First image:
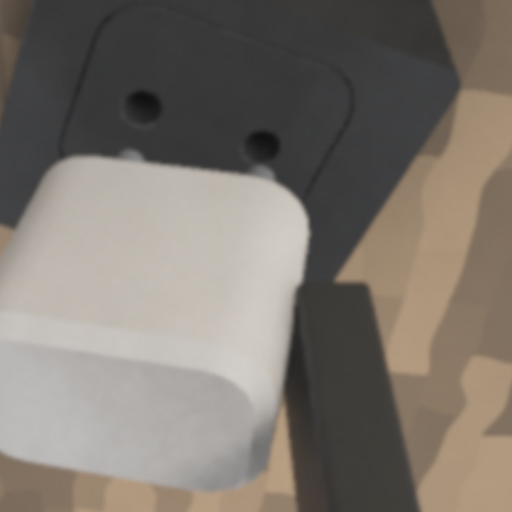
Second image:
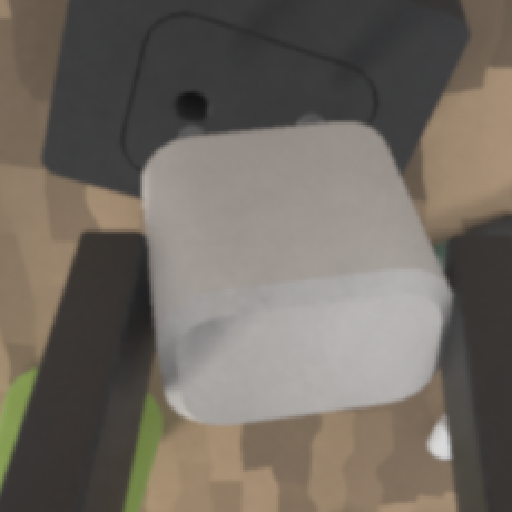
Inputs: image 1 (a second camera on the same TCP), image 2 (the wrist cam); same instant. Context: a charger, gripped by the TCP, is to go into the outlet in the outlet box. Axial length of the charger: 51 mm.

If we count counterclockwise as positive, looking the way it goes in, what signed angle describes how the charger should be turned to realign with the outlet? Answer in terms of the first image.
-19°
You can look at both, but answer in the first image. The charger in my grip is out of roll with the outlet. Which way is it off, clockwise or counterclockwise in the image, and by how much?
Counterclockwise, by 19°.
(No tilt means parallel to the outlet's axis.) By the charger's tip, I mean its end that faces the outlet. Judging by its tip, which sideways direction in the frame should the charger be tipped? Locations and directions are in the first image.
Left
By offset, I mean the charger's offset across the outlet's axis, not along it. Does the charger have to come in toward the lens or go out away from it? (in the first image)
in
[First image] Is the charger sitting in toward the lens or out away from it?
out
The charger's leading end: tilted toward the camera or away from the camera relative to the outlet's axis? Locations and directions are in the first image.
Away
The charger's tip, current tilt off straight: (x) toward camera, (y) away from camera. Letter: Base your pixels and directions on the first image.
y
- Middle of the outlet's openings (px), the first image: (202, 129)
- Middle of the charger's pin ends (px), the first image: (194, 169)
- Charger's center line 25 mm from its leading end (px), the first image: (158, 273)
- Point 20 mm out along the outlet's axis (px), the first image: (204, 211)
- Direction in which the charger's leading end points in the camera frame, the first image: [0.23, -0.68, 0.69]
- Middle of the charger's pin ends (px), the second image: (251, 129)
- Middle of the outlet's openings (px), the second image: (247, 124)
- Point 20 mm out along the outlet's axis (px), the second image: (239, 192)
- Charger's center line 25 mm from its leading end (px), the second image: (275, 226)
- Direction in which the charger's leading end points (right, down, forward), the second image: [-0.17, -0.70, 0.70]
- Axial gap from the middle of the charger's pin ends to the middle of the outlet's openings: 6.3 mm
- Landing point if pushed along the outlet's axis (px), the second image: (253, 110)
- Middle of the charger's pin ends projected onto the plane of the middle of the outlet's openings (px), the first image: (194, 144)
